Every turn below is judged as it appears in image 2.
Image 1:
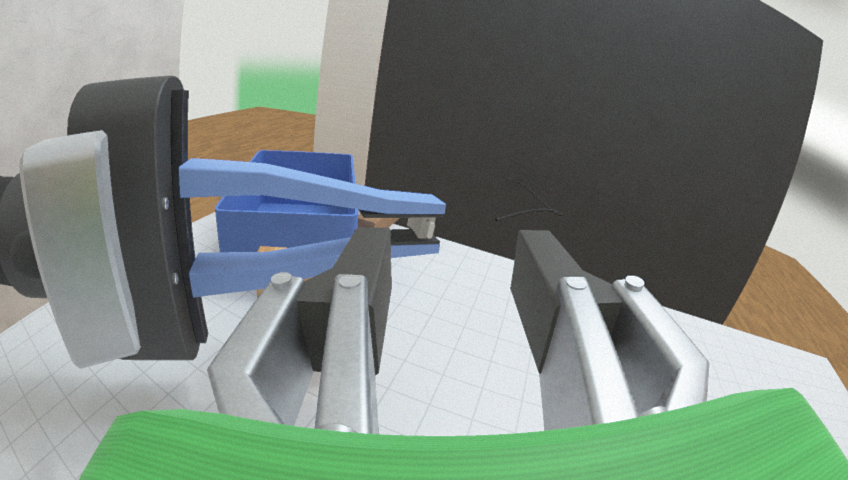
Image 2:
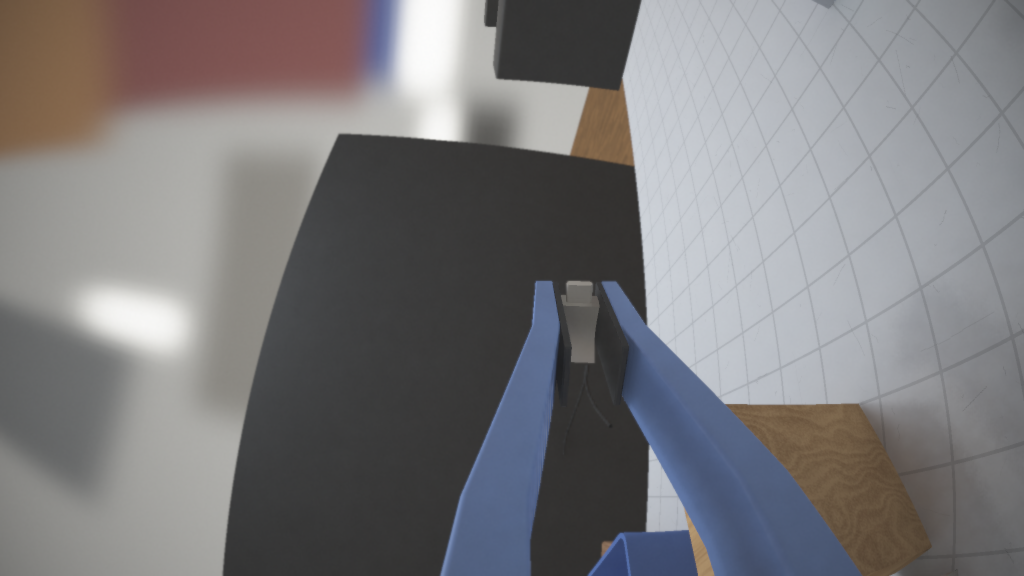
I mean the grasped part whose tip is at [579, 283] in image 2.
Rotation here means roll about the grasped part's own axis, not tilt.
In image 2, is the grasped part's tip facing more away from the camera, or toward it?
Toward
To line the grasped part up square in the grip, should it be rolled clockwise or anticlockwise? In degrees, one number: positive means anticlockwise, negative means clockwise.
6.7
